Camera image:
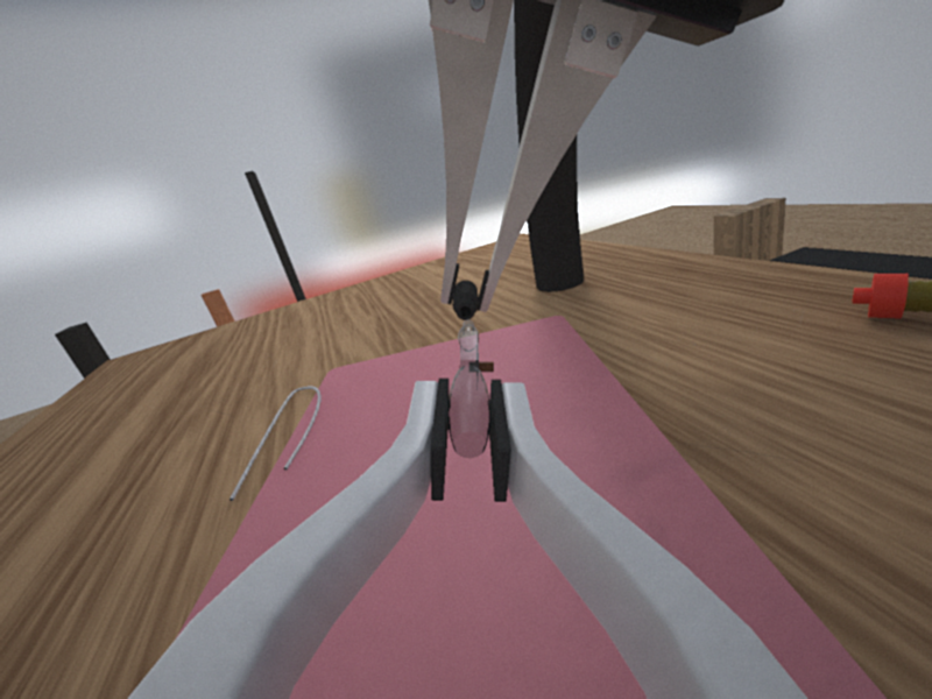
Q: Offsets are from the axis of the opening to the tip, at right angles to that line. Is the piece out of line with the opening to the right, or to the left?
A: right

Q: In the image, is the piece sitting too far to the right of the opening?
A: Yes

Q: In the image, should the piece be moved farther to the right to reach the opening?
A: No
